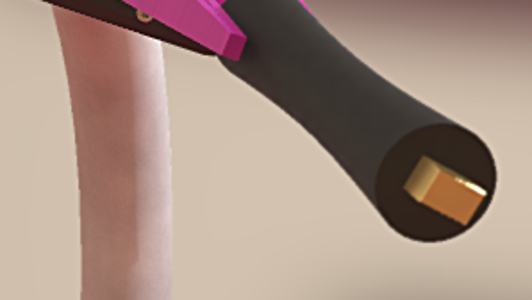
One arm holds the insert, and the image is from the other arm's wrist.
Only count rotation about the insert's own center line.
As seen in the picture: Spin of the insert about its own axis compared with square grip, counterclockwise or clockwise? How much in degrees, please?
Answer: clockwise, 9 degrees
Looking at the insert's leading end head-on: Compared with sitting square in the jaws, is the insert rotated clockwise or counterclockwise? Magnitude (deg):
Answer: clockwise, 9 degrees
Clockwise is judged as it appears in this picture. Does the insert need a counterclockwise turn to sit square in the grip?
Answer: yes
